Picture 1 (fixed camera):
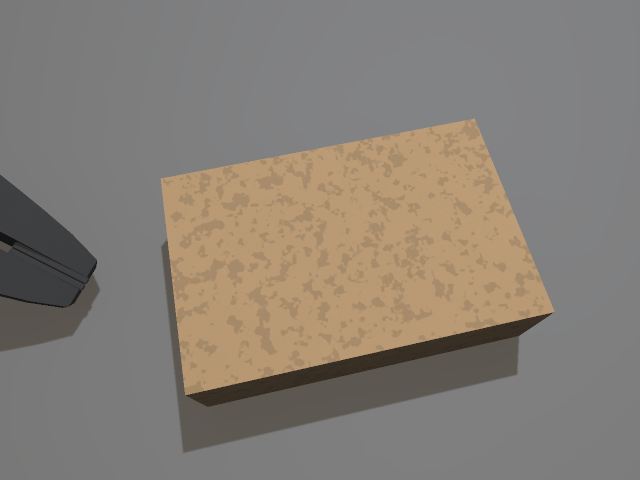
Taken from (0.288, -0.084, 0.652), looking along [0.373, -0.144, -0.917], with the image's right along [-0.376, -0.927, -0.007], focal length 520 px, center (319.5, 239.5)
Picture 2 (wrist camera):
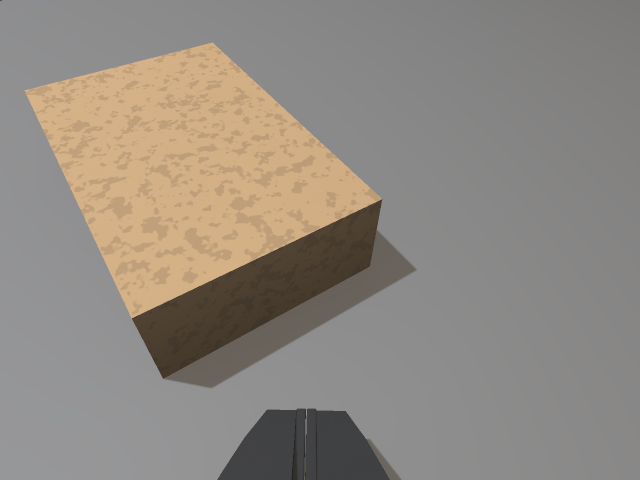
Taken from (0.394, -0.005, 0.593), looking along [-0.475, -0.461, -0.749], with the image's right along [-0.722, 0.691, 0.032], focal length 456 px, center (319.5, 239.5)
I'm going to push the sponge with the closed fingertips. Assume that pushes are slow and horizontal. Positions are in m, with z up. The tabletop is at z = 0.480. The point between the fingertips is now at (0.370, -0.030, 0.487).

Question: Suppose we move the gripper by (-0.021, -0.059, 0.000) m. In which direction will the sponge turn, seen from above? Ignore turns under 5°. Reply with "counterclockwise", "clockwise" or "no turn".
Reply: no turn

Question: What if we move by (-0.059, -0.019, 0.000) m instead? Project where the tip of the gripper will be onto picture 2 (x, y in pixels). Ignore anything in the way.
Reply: (406, 254)

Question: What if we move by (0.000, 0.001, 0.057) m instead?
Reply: (317, 295)

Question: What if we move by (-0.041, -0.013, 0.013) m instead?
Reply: (388, 271)
